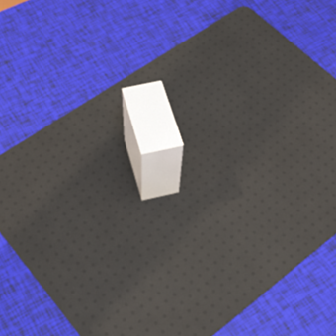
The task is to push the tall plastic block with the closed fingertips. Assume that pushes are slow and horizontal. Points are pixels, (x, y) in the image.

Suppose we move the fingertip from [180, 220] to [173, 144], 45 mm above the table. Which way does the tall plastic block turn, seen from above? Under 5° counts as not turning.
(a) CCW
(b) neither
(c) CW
a

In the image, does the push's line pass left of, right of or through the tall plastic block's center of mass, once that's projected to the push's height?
Right of it

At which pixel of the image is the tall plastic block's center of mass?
[151, 142]

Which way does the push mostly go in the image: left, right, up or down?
up
